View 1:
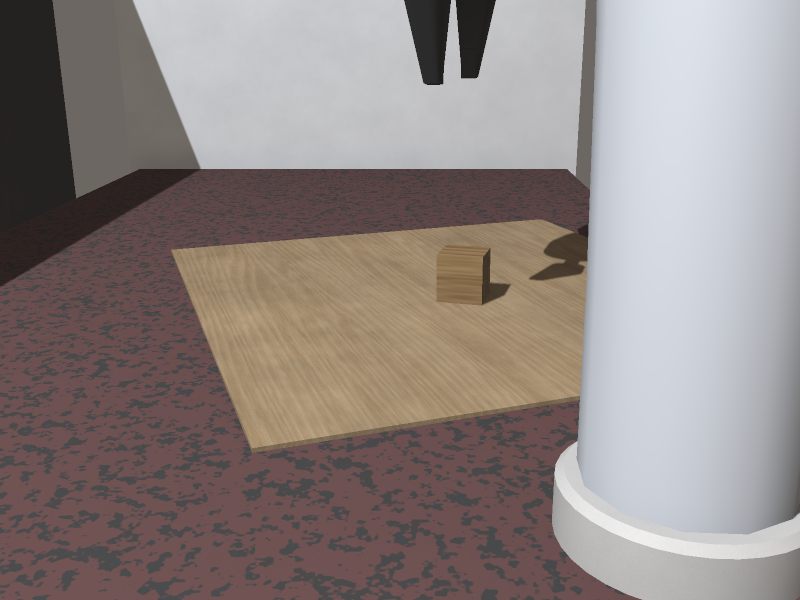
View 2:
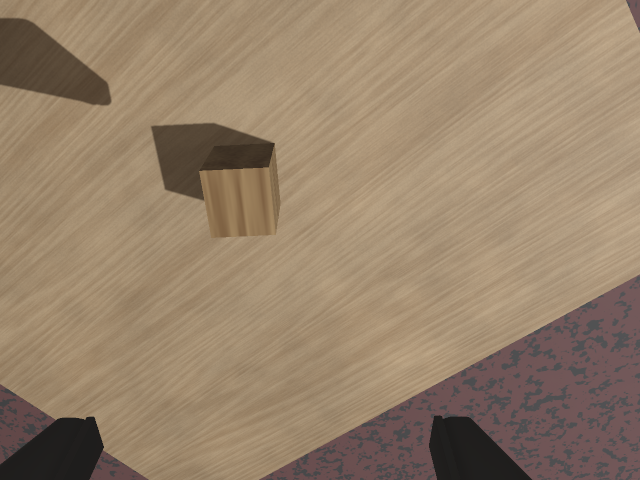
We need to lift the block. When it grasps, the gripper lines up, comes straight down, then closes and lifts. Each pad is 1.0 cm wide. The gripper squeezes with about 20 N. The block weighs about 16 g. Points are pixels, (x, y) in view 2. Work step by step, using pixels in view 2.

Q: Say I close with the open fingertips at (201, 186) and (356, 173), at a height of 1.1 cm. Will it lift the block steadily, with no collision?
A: Way in: clear.
The fingers overlap it by 2.1 cm from their tips.
Width at the pads: 2.7 cm
Once gripped, the pads press on it head-on.
Weight: about 16 g
Center of mass: (244, 188), 0.1 cm horizontally from the middle of where it's gripped
The pads can hold that.
Answer: Yes
